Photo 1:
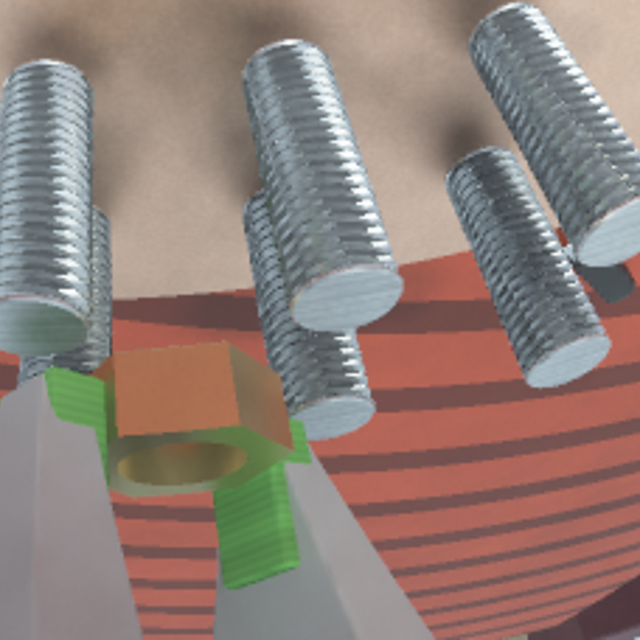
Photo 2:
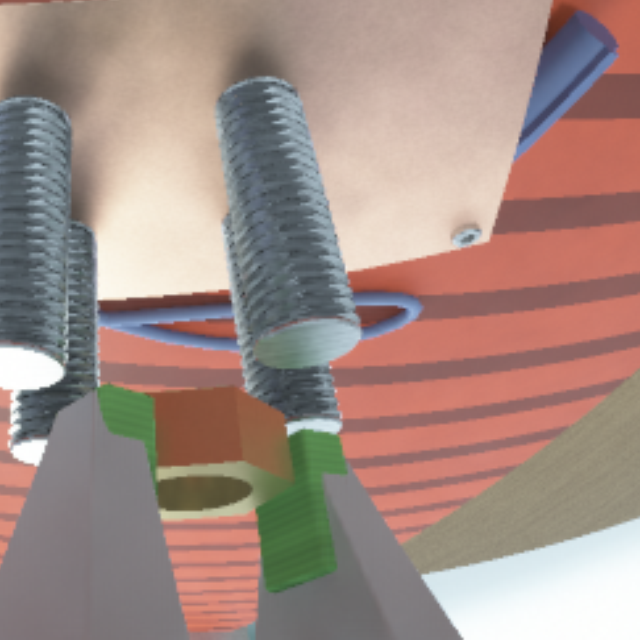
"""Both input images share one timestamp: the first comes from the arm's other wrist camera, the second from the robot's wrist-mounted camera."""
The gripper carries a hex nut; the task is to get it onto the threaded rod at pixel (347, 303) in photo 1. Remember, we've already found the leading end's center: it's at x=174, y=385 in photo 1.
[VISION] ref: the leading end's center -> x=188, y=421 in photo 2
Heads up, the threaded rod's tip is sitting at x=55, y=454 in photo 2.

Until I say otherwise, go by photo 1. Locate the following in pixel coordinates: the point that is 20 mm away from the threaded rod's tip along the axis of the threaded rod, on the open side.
x=390, y=468
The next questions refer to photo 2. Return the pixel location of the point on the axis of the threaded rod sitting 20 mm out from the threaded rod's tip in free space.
x=54, y=589
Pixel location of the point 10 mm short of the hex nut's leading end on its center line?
x=193, y=492
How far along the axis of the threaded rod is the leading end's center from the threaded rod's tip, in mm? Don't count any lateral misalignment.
1 mm
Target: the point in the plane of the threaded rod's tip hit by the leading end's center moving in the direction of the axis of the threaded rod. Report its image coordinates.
x=187, y=416
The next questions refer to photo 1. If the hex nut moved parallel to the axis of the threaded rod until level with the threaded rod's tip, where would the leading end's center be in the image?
x=173, y=379
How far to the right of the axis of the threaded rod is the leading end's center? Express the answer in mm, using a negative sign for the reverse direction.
-19
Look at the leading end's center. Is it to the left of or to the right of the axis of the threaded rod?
left
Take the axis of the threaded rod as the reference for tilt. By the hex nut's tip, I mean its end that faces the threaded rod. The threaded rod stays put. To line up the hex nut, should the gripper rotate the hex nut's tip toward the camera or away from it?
Rotate the tip 3° away from the camera.
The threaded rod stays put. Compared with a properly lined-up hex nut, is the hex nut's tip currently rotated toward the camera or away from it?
The tip is rotated 3° toward the camera.
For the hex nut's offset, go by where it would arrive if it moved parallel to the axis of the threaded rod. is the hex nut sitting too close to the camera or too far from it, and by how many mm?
too far from the camera, 10 mm
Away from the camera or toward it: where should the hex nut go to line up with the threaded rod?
Toward it
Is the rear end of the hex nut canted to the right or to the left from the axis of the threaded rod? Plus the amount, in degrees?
1° right
